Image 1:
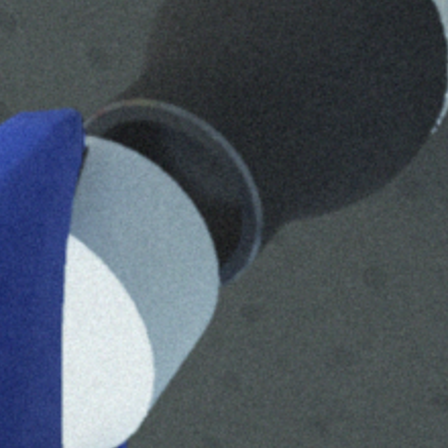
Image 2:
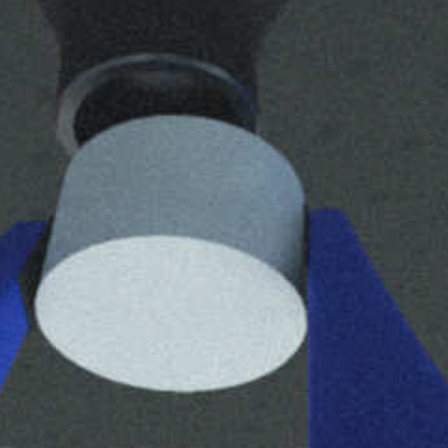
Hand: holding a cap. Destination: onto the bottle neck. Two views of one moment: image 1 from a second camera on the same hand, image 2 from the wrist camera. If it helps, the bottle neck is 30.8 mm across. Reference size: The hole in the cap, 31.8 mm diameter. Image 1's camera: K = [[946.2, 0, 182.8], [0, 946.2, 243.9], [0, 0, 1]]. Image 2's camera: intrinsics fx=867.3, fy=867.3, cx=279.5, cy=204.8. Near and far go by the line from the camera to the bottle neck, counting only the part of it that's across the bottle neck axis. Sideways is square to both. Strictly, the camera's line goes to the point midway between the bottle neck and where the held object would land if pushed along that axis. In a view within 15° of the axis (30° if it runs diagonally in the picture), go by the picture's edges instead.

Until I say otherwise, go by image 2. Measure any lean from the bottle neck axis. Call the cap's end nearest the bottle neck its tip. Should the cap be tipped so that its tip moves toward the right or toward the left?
Its tip should move toward the left.

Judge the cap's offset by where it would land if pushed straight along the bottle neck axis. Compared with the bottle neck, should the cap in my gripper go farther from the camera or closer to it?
It should go closer to the camera.

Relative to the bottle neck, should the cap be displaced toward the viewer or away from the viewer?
Toward the viewer

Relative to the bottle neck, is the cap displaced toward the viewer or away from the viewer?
Away from the viewer

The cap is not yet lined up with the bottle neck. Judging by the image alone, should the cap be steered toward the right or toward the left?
Toward the left

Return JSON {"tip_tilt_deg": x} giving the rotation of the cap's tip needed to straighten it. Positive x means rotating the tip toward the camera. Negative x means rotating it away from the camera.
{"tip_tilt_deg": 4}
